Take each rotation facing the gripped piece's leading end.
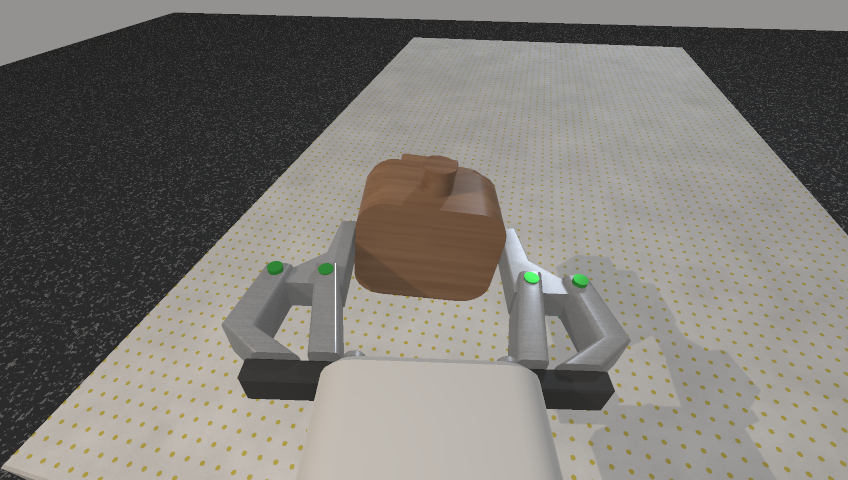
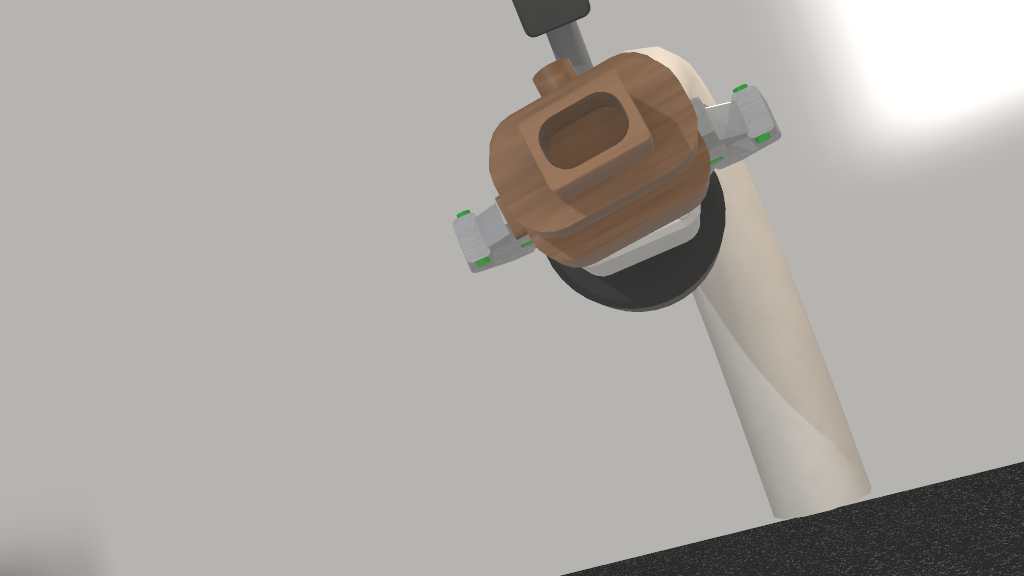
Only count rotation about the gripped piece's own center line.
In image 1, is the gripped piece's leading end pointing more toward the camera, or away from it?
Away

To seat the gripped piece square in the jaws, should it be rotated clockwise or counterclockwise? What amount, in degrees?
Clockwise, 5°
